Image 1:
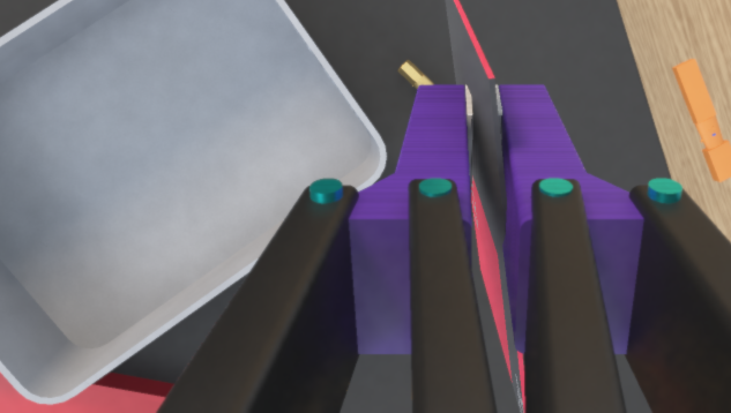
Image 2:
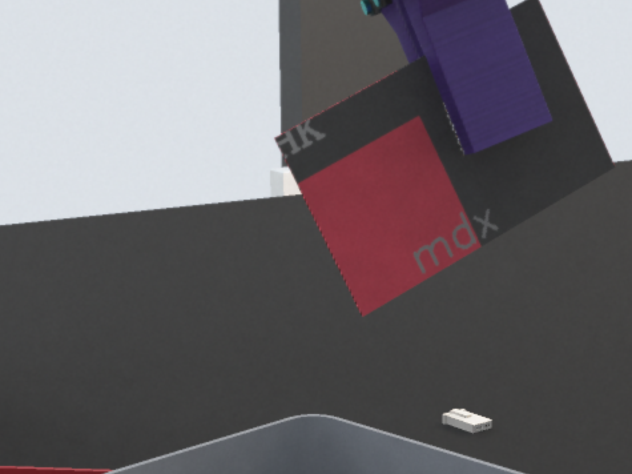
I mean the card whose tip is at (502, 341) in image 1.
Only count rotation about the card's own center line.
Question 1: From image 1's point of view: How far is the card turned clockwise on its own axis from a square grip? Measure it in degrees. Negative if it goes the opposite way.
-9

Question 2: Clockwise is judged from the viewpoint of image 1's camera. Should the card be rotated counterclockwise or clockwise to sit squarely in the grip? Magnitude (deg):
9° clockwise

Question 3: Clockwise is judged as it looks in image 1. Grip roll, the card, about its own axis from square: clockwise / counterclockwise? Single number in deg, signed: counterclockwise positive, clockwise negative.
9

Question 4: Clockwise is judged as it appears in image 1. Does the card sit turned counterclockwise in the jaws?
yes
